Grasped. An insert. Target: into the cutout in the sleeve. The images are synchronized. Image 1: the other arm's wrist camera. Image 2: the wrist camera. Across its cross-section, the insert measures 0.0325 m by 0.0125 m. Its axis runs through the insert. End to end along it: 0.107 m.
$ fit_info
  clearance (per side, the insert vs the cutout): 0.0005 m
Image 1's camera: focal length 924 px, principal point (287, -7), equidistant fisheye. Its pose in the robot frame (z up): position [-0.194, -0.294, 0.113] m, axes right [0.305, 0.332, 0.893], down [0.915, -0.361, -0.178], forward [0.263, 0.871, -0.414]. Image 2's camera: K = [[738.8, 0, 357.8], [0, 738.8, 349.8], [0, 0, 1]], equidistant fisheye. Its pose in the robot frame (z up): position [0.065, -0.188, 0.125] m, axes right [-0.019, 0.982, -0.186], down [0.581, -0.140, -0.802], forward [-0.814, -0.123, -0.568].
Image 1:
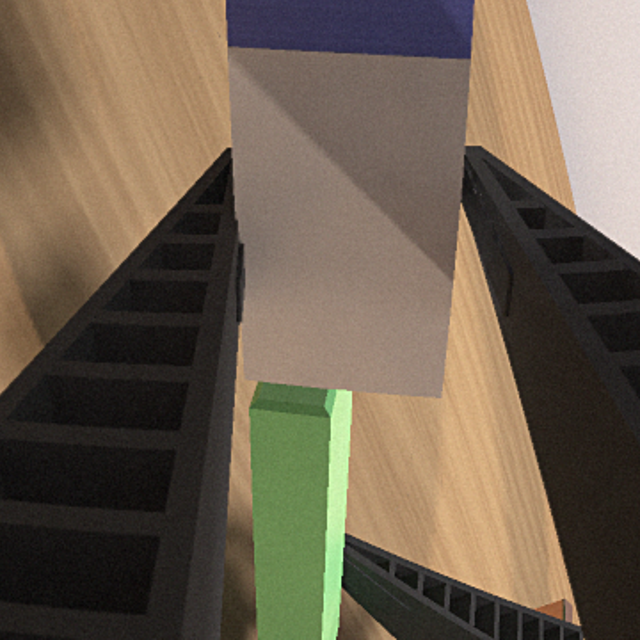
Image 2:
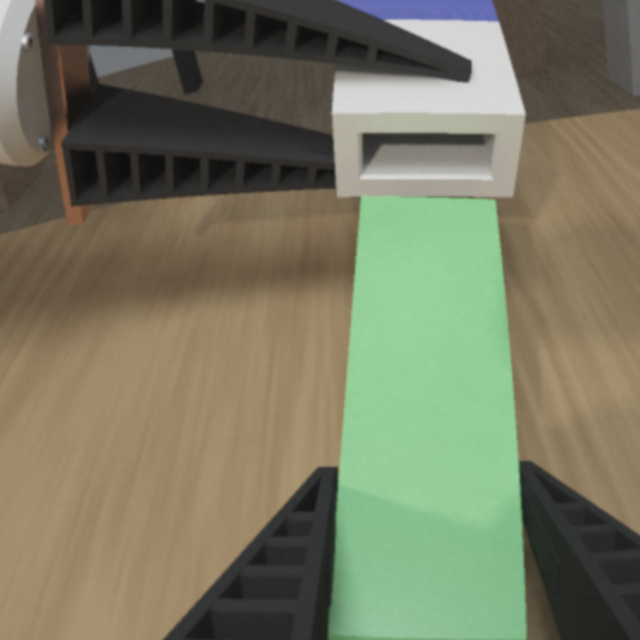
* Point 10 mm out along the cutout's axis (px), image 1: (360, 336)
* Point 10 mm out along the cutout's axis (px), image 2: (429, 181)

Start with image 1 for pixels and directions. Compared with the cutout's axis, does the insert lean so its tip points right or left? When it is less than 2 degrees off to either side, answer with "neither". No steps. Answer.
neither
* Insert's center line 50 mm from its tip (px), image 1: (304, 534)
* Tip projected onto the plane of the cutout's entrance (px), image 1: (307, 285)
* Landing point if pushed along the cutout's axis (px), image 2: (424, 182)
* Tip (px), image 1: (307, 343)

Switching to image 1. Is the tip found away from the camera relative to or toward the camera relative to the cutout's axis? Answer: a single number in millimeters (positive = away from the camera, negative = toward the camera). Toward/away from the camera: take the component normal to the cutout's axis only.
1
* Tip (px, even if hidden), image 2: (427, 213)
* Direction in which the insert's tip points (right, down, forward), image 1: [0.00, -0.96, -0.29]
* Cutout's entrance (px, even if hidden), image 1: (361, 288)
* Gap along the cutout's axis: 12 mm
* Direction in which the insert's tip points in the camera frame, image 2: [0.06, -0.80, 0.60]

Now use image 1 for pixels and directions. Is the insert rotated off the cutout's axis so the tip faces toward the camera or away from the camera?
Away

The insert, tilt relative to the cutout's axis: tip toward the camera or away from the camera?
Away

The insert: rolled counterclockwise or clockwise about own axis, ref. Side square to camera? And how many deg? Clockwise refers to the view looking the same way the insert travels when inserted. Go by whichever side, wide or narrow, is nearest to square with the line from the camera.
Counterclockwise, 9 degrees
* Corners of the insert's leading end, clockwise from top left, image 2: (366, 196), (489, 200), (485, 229), (367, 226)
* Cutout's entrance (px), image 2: (427, 156)
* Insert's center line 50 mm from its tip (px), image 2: (428, 378)
